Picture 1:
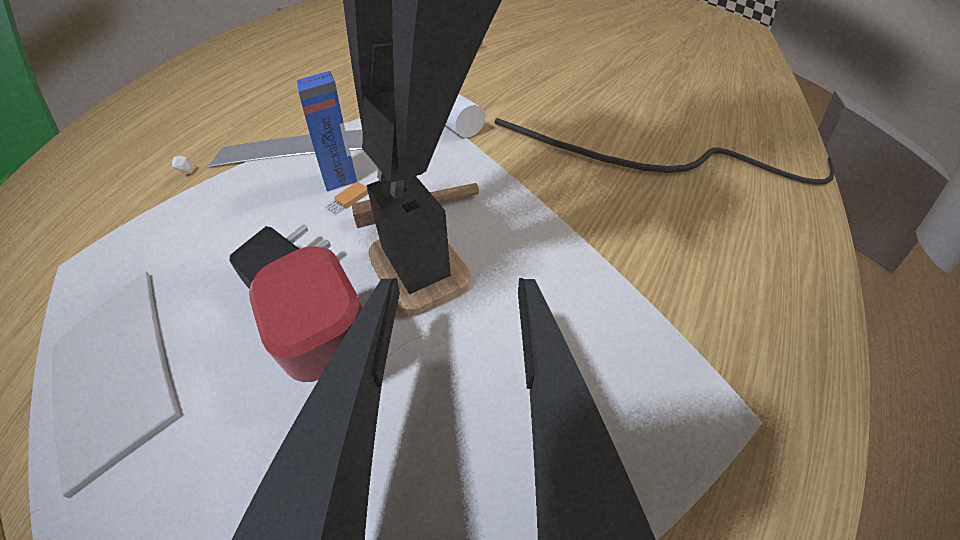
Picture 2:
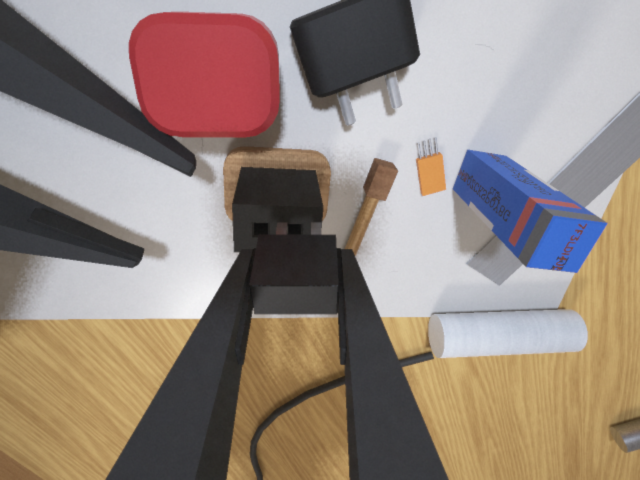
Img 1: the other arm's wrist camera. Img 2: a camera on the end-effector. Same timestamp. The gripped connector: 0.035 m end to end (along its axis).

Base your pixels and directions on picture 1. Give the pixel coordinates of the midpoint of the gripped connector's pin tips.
(389, 186)
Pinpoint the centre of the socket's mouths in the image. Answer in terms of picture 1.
(403, 196)
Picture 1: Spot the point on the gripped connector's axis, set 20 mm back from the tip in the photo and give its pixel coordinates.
(392, 142)
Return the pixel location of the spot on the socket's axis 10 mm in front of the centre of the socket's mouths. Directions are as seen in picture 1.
(399, 175)
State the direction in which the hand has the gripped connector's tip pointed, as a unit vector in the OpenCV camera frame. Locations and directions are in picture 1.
[-0.19, 0.66, 0.72]
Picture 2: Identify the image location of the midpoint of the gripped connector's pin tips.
(299, 226)
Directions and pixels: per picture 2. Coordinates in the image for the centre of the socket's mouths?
(277, 230)
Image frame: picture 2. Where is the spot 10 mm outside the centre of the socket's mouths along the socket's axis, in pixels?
(277, 244)
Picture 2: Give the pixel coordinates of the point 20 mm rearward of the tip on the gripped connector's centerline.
(297, 265)
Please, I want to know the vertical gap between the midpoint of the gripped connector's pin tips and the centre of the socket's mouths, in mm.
1.1
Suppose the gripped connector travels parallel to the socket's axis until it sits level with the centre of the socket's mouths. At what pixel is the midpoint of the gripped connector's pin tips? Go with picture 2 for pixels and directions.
(299, 225)
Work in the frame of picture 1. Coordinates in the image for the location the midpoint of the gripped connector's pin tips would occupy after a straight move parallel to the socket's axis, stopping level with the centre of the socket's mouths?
(390, 188)
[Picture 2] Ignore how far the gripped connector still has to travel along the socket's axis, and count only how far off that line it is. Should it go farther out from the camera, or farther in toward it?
Farther out from the camera, 1.9 mm.
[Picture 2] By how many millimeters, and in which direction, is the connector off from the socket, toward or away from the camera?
1.9 mm toward the camera
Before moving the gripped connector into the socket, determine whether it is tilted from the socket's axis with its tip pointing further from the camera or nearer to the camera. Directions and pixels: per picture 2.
nearer
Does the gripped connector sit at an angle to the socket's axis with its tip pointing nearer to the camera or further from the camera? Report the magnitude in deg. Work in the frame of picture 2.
10 deg nearer
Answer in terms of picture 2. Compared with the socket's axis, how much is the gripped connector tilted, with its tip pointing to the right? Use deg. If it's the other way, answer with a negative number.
5
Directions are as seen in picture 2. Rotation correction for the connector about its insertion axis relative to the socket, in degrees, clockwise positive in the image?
+5
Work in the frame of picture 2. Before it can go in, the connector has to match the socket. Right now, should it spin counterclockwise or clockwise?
clockwise
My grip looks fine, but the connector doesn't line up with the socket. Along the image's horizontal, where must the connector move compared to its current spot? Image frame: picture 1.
To the right of it.
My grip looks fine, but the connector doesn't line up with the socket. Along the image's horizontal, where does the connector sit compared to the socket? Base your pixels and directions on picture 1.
To the left of it.
